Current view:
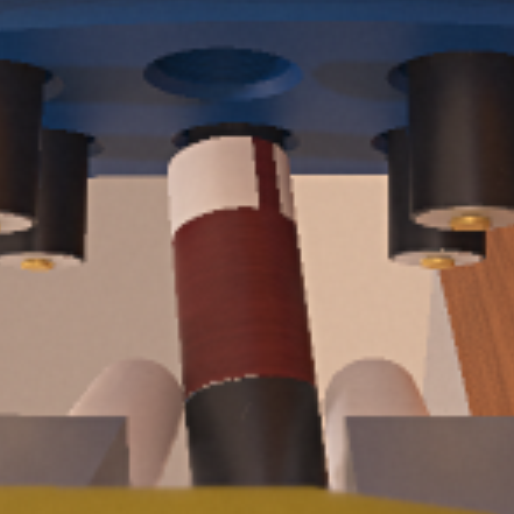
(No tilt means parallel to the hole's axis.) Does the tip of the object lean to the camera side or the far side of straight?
It leans to the far side, by 17°.
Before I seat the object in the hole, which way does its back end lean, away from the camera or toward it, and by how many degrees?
Toward the camera, by 17 degrees.
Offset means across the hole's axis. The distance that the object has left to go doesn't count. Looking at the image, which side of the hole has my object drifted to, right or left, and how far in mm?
Right, 1.0 mm
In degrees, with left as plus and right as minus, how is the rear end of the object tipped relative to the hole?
-5°
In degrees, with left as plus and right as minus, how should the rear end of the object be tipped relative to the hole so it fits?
+5°
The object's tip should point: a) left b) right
b
